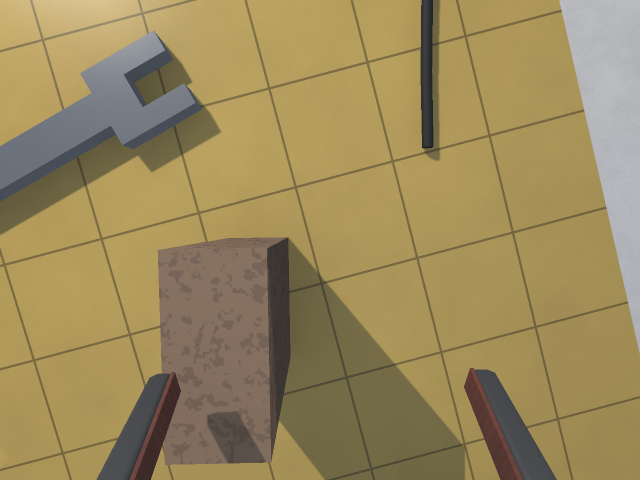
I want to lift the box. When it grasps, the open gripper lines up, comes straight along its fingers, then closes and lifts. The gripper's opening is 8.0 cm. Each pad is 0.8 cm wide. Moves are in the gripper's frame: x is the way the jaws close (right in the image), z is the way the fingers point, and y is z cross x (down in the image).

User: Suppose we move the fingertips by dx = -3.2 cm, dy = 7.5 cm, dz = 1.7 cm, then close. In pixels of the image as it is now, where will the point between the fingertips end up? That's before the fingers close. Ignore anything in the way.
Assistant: (245, 458)

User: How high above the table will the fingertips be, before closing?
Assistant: 4.8 cm

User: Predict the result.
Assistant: The fingers miss it, and close on air.
